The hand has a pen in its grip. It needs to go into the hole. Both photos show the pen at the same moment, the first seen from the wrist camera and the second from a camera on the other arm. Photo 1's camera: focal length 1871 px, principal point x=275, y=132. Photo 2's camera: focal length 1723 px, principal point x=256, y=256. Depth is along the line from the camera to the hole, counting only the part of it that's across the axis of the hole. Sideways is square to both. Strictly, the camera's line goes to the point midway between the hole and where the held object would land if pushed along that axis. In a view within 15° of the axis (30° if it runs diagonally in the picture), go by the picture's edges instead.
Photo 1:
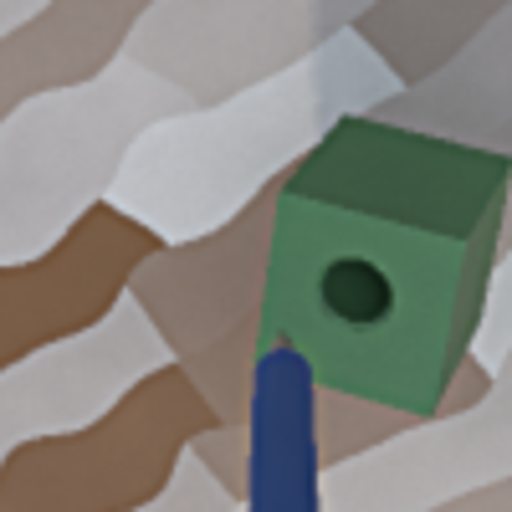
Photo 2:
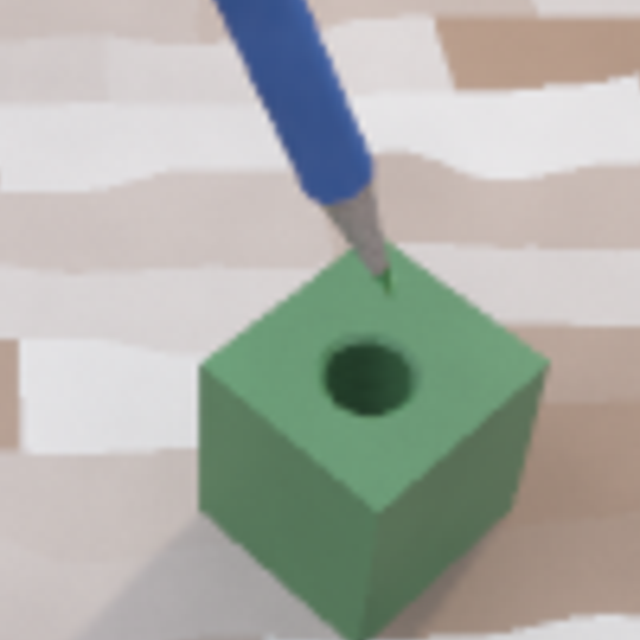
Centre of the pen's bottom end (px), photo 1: x=282, y=332
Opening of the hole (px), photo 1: x=353, y=293
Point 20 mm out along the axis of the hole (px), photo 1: x=313, y=354
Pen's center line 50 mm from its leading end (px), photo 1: x=283, y=469
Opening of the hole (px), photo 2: x=368, y=374
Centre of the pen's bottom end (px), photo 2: x=390, y=293
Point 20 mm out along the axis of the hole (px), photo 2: x=382, y=267
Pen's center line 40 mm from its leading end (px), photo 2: x=268, y=20
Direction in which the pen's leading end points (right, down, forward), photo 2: [0.34, 0.65, 0.68]
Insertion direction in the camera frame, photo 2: [-0.02, 0.65, 0.76]
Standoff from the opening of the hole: 22 mm
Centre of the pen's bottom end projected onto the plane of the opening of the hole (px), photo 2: x=375, y=412
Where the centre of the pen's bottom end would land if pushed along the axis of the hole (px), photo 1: x=330, y=265
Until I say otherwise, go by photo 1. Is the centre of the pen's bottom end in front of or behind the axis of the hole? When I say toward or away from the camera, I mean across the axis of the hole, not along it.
In front
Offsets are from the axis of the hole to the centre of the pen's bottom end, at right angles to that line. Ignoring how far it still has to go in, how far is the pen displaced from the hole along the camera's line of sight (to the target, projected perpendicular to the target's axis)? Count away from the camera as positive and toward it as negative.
-2 mm
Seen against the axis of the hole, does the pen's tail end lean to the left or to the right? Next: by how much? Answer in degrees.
Right, 11 degrees
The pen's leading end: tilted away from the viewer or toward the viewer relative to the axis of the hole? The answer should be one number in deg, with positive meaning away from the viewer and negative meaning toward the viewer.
18
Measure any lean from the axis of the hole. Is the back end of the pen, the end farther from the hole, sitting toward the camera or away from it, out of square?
Toward the camera
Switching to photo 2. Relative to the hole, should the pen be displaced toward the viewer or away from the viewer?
Away from the viewer
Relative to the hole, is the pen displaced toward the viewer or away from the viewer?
Toward the viewer
